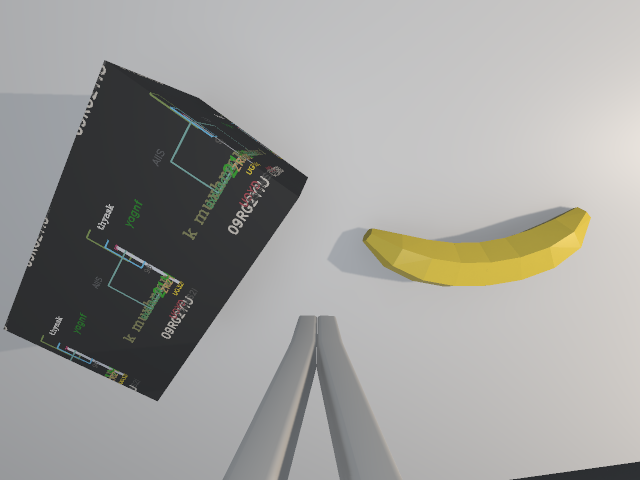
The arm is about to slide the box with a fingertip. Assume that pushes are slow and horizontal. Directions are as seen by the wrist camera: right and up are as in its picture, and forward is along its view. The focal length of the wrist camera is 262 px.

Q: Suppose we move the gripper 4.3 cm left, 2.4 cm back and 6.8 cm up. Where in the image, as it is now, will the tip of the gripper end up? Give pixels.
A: (201, 171)

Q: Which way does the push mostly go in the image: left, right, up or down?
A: up

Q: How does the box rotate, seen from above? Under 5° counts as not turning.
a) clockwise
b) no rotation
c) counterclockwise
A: c
